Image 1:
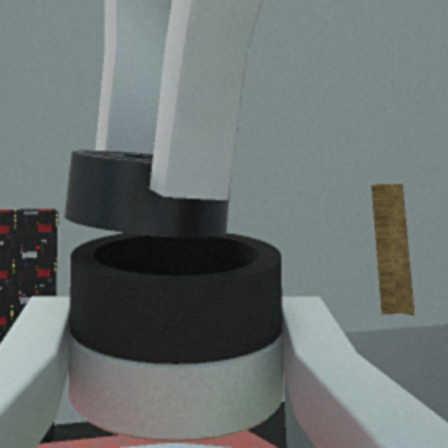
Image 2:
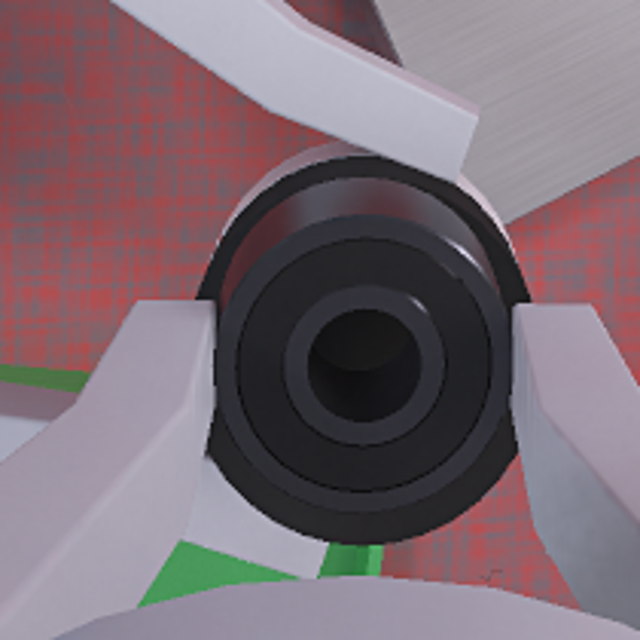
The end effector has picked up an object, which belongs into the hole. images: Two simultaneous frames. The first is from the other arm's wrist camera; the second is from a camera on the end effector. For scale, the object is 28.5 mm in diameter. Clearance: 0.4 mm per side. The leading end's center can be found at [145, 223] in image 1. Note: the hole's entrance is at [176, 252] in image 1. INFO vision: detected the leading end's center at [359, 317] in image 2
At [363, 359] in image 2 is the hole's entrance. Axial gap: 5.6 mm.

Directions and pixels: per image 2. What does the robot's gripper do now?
Swing the object's tail end 2.8° left and 6.7° closer to the camera, pivoting on its leading end. Shift the object 6 mm farther from the camera. Then guide it straight in.
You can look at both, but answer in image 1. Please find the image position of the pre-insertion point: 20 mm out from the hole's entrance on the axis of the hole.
[176, 138]
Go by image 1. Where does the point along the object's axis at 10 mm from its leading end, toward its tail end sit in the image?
[151, 164]
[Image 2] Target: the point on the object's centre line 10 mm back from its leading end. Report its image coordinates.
[364, 360]
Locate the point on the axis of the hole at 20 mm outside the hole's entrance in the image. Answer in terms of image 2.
[362, 427]
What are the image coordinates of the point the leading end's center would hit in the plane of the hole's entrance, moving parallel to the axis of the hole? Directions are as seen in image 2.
[360, 302]
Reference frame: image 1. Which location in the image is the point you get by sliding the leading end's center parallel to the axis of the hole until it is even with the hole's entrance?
[145, 256]
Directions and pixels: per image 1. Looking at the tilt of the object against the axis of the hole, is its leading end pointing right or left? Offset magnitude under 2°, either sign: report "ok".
left
